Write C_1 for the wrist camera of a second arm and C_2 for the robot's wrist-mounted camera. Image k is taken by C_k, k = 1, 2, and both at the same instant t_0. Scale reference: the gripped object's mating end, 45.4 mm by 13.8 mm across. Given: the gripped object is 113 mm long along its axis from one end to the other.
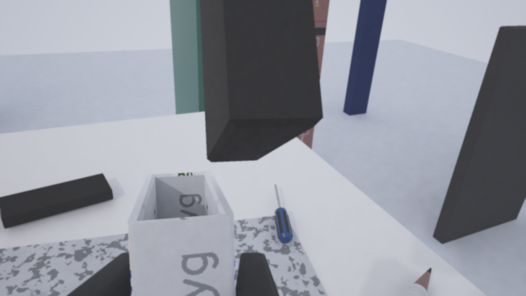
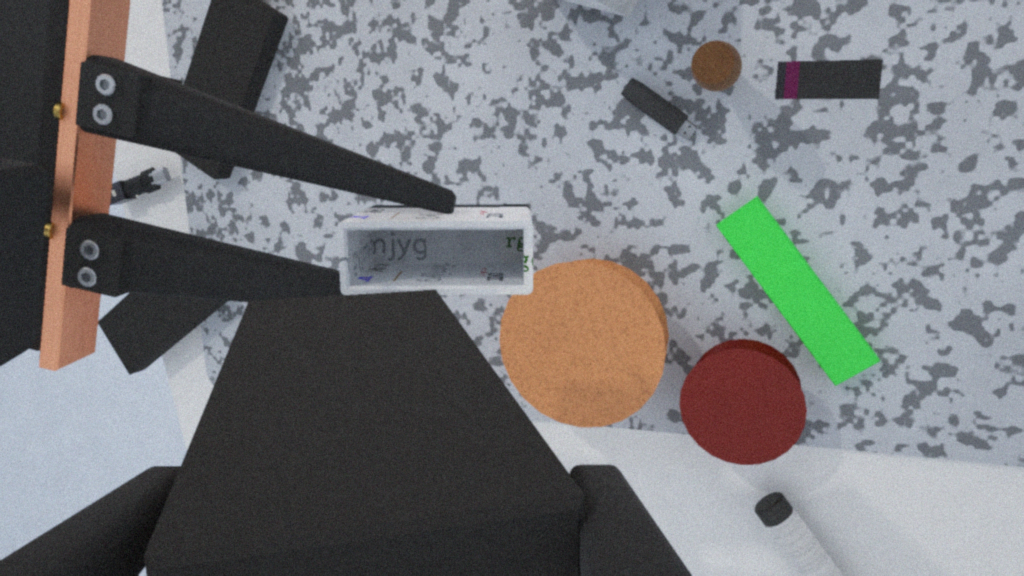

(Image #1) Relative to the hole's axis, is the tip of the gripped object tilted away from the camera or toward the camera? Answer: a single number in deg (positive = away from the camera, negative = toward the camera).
-15
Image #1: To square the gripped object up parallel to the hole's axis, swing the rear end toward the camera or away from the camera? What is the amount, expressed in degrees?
15° toward
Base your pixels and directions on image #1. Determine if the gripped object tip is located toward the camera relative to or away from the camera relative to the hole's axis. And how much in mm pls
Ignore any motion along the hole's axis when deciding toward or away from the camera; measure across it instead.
20 mm toward
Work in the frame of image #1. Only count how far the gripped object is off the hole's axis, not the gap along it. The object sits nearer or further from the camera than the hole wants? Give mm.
Nearer, 20 mm.
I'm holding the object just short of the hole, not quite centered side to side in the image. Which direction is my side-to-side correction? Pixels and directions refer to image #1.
Leftward.
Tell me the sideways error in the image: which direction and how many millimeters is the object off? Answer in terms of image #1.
Right, 16 mm
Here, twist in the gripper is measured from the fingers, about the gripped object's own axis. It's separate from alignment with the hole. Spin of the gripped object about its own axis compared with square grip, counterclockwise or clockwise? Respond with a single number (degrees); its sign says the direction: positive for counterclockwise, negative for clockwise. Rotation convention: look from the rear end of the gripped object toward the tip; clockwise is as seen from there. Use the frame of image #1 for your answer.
0
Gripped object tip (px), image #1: [249, 149]
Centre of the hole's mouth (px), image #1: [180, 189]
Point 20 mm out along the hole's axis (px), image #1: [177, 110]
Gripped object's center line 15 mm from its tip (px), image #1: [245, 77]
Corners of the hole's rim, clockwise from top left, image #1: [154, 175], [204, 172], [221, 213], [141, 219]
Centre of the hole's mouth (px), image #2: [435, 258]
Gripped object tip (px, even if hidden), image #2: [346, 320]
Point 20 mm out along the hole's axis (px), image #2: [426, 272]
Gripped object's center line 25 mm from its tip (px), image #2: [350, 349]
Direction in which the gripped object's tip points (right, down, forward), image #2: [-0.25, -0.20, 0.95]
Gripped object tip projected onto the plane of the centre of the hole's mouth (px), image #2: [356, 309]
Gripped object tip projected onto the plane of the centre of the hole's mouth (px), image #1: [250, 208]
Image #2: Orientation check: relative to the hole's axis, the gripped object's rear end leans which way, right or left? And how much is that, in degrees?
15° right
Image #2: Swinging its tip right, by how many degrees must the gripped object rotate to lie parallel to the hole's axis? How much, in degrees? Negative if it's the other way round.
15
